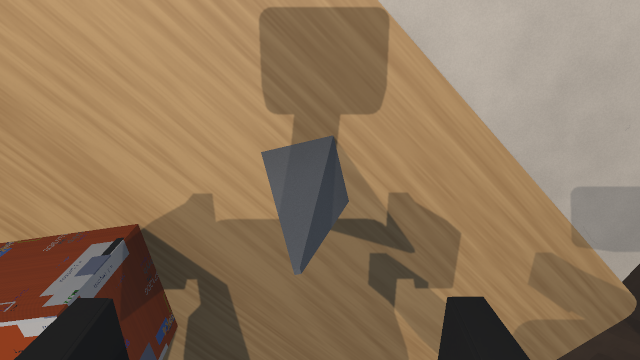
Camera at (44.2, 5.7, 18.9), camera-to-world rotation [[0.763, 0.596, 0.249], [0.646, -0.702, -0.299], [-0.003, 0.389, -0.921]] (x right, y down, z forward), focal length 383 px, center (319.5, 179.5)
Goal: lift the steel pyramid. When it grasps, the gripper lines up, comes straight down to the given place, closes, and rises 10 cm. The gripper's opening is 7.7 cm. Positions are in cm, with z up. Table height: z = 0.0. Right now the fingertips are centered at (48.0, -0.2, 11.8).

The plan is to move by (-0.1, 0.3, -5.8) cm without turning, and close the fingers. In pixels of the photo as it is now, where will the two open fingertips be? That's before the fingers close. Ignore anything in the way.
(196, 209) and (401, 208)

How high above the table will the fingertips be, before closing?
6.0 cm

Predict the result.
It's held firmly, and lifts cleanly.

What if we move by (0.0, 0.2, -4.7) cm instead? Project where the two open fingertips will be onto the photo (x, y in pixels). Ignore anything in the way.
(190, 227) and (407, 226)
